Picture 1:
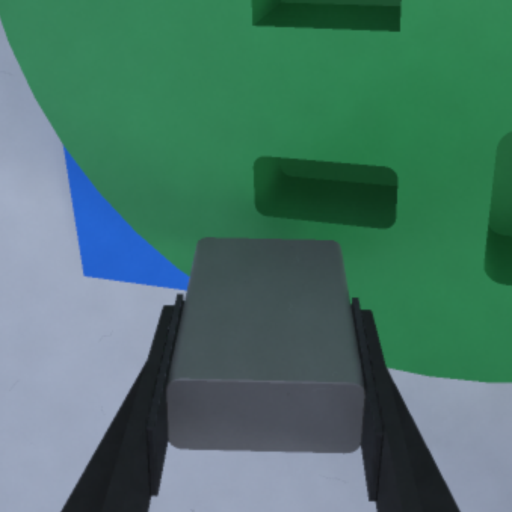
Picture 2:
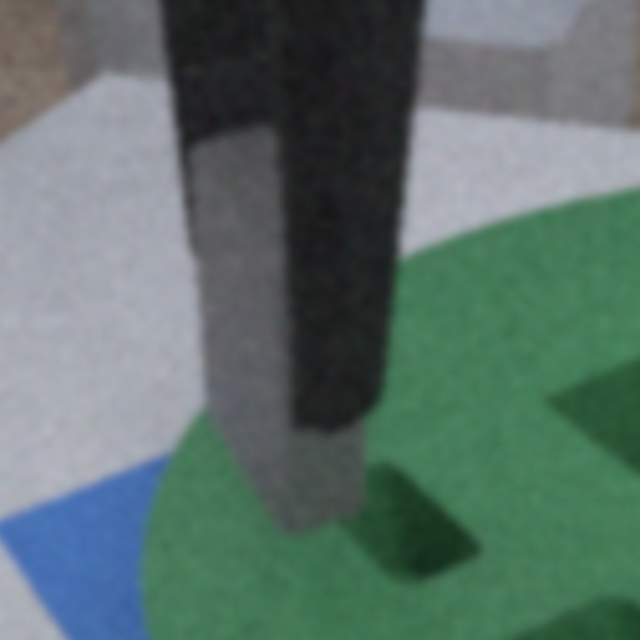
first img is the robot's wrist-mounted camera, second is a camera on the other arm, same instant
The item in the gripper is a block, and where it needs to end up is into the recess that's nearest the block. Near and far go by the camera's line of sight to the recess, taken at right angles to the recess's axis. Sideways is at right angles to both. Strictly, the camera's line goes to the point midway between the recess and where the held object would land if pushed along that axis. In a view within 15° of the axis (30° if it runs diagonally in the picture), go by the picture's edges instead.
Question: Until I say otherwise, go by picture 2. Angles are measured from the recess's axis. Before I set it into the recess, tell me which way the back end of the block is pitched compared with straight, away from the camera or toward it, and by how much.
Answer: Toward the camera by 14°

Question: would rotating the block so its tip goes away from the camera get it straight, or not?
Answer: no

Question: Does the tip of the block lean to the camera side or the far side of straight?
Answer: It leans to the far side, by 14°.

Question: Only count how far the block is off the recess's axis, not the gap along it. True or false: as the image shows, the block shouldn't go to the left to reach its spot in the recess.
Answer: True

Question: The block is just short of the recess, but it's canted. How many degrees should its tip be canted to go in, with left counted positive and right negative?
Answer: -8°

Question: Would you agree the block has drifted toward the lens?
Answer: No

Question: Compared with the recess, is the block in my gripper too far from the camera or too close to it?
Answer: It's too far from the camera.

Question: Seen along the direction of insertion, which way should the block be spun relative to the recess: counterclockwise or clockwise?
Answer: It should be spun counterclockwise.
